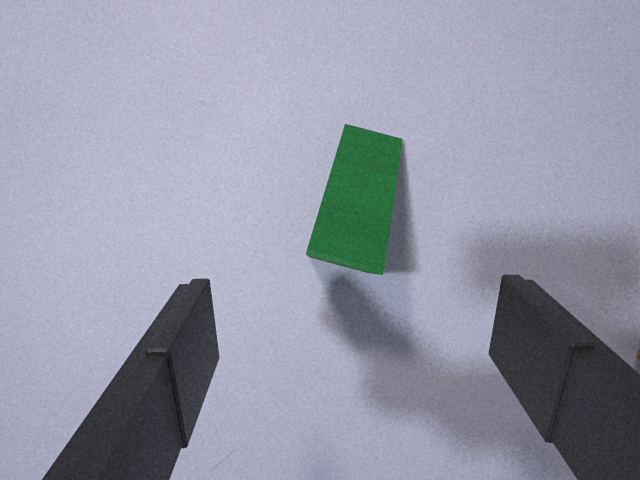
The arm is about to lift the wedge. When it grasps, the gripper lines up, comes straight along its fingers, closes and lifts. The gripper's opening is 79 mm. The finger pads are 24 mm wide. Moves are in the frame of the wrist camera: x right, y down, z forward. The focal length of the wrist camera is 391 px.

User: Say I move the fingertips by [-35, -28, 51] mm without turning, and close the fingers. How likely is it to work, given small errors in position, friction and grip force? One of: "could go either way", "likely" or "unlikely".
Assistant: unlikely
